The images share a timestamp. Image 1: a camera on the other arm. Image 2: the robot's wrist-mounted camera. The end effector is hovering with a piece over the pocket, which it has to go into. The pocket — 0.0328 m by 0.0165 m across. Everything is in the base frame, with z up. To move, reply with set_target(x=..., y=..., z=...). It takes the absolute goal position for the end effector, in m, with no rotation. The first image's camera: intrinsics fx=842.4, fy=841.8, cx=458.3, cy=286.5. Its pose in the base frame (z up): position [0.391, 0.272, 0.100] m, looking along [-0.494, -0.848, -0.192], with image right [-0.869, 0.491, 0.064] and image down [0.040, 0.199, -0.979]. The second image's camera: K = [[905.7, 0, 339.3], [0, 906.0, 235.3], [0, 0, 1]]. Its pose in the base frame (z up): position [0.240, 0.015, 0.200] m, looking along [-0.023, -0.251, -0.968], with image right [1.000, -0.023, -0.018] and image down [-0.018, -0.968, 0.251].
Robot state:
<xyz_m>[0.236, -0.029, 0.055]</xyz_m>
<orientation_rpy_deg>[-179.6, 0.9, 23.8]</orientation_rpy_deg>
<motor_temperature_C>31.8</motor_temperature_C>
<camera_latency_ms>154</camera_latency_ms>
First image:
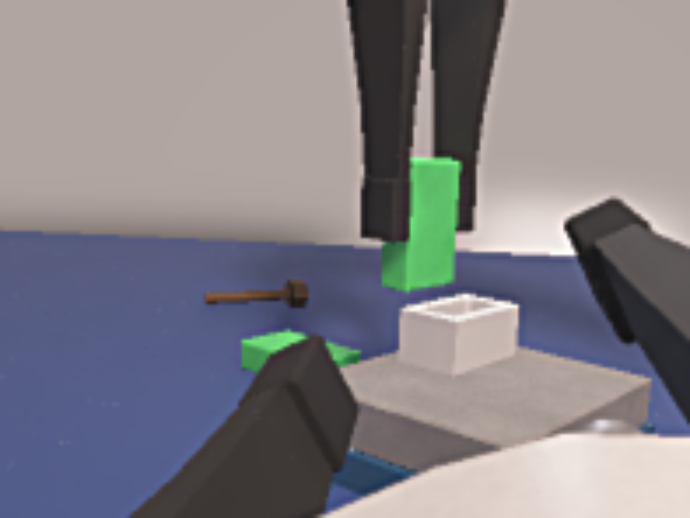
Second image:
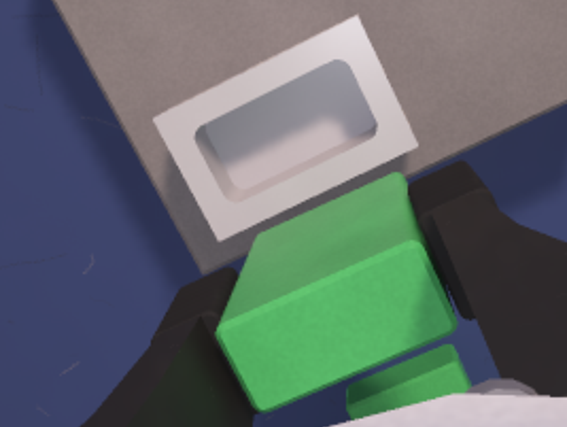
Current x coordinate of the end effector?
0.236
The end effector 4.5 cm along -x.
set_target(x=0.191, y=-0.029, z=0.055)
